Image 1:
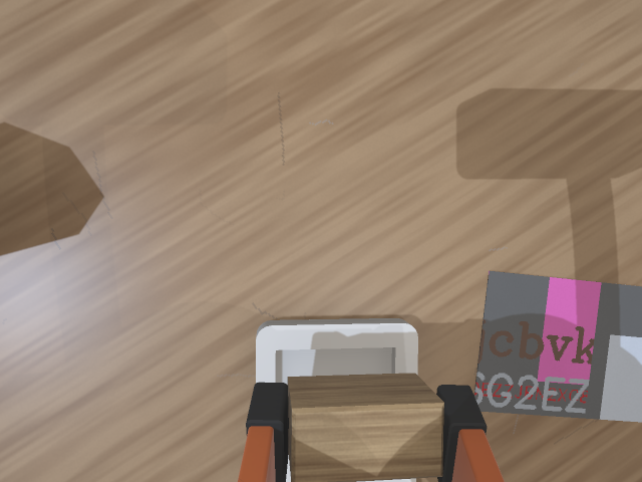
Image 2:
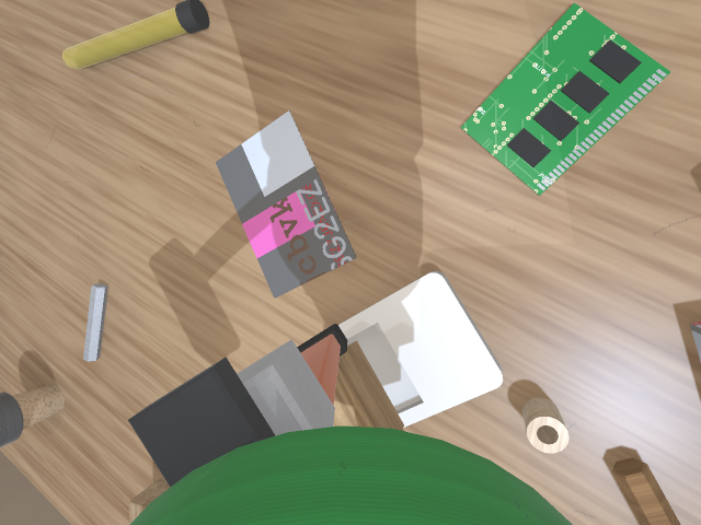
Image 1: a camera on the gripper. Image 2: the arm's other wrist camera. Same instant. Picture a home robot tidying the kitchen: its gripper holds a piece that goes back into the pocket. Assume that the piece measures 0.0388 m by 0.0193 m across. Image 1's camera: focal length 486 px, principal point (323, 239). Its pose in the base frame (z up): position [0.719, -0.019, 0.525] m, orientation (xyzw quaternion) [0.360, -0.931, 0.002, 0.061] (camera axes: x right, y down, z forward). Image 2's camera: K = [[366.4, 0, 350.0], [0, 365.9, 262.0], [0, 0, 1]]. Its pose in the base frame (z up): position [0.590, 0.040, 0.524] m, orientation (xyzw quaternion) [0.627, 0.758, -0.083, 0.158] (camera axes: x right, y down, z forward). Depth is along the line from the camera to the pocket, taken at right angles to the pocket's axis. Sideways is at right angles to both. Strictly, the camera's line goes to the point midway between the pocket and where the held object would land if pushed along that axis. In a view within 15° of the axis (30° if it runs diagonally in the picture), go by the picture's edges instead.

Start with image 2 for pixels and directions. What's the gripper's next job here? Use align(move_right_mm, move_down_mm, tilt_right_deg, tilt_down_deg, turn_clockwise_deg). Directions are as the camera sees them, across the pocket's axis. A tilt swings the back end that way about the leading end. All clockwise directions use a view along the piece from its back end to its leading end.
align(1.3, 0.6, 0, 0, 0)
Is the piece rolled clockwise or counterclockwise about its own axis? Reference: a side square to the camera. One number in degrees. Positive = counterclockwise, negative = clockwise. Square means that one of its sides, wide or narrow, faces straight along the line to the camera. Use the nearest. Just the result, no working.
-22
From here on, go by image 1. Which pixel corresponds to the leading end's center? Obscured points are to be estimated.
(351, 405)
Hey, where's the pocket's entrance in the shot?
(336, 381)
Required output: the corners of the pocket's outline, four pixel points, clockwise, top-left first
(275, 350), (395, 347), (394, 411), (275, 415)
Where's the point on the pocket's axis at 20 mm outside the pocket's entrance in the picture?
(345, 402)
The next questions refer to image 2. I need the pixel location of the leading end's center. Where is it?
(361, 390)
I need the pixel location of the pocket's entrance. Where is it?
(380, 371)
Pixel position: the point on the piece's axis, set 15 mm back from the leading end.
(349, 406)
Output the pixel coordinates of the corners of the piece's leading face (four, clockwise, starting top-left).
(324, 360), (356, 342), (401, 422), (367, 437)
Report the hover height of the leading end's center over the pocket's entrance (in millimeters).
24.5
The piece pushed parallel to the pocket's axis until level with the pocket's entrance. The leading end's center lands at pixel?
(377, 370)
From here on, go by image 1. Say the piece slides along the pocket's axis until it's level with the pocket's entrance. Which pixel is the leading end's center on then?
(339, 379)
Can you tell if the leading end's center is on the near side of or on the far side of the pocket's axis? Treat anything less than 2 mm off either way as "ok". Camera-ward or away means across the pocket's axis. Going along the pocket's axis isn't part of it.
ok
